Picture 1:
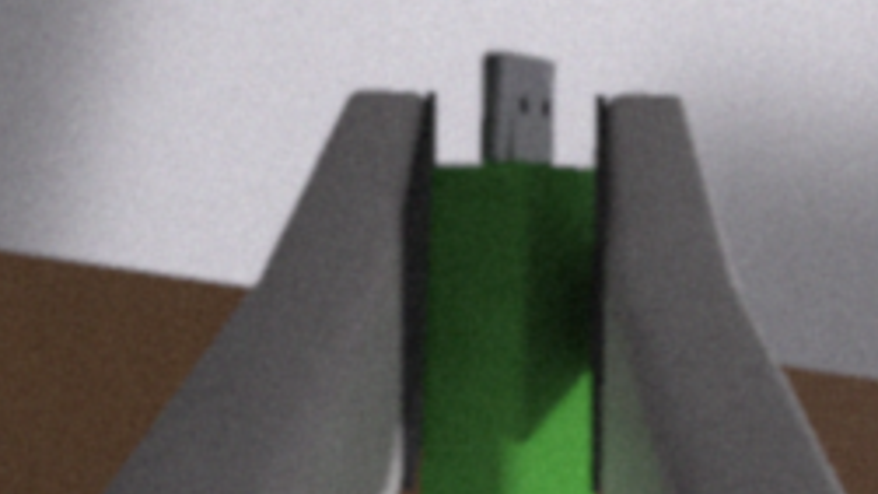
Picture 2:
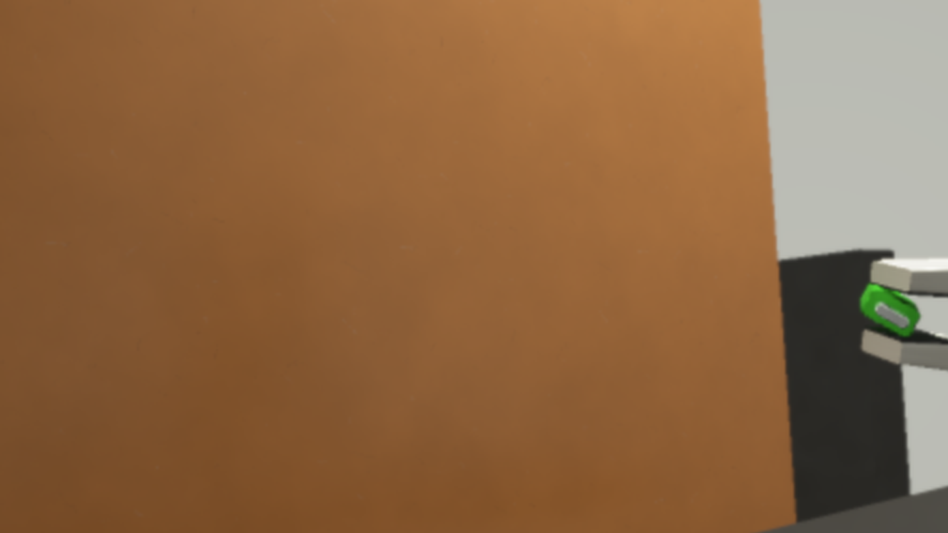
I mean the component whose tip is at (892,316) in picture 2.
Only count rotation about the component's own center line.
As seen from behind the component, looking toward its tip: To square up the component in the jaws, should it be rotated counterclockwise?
no
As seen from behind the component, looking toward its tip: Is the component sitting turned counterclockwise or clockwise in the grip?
counterclockwise
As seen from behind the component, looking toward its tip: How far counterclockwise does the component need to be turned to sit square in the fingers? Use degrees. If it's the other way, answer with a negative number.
-22.8
